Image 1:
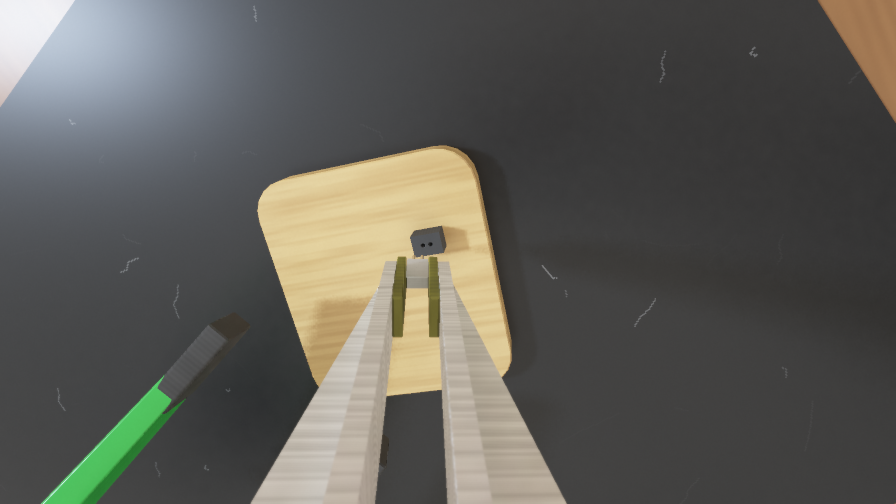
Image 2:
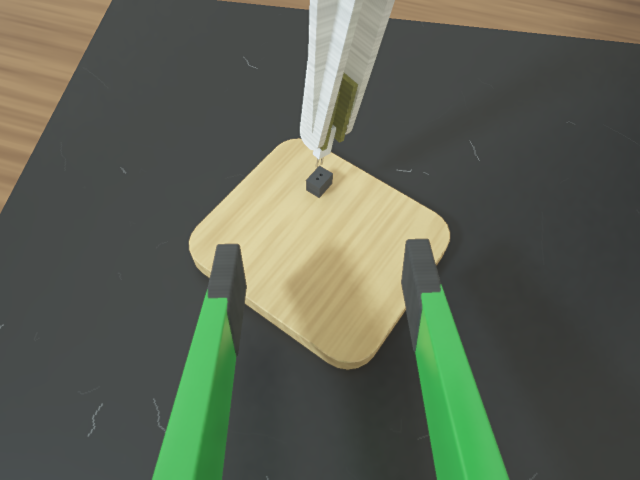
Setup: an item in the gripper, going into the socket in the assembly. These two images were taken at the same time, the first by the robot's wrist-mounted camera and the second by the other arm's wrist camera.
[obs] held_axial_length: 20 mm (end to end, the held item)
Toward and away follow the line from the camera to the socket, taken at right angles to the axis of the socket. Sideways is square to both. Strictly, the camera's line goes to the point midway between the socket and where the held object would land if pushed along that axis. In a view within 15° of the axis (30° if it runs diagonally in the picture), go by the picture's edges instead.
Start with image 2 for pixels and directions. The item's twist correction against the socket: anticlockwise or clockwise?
The twist correction is anticlockwise.
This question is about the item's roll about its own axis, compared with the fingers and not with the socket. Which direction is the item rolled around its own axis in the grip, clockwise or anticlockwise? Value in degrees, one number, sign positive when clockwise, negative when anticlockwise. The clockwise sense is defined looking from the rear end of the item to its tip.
0
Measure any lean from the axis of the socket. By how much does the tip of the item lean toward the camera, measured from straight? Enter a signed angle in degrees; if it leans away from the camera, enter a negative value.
6°
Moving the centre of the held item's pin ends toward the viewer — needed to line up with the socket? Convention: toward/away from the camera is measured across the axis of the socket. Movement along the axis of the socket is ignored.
no
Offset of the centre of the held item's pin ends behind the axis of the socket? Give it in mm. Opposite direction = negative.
-1.3
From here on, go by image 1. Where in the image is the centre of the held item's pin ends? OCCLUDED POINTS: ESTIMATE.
[417, 256]
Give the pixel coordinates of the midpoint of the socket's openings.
[426, 245]
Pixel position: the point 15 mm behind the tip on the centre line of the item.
[417, 275]
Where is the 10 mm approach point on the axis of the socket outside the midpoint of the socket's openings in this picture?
[421, 255]
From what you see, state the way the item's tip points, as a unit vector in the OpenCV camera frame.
[-0.04, -0.34, 0.94]
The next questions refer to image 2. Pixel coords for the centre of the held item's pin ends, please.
[318, 165]
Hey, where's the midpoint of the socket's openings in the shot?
[319, 176]
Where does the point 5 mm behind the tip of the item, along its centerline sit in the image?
[320, 156]
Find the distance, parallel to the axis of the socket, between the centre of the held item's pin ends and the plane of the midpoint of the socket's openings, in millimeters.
9.2 mm
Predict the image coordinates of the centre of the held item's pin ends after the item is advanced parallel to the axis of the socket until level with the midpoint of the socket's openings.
[318, 179]
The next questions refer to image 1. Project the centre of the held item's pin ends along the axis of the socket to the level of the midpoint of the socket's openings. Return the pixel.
[423, 246]
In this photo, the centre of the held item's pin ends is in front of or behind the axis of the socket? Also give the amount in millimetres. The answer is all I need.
behind, 1.2 mm
